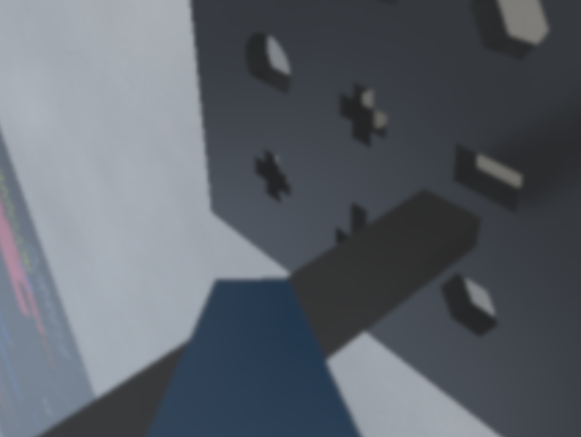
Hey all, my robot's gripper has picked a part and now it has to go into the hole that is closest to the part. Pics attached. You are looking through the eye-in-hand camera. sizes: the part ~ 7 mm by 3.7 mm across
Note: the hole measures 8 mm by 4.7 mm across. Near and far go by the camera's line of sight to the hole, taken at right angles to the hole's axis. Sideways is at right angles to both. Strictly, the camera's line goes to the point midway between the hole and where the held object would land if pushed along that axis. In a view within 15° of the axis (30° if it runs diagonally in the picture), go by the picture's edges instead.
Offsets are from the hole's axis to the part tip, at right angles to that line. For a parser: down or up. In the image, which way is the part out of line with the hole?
down

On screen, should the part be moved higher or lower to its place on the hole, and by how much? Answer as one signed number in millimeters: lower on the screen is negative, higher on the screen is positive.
+1 mm

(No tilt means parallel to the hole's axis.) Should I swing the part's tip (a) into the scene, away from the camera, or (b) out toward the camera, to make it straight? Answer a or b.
b

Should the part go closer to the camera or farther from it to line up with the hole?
Closer
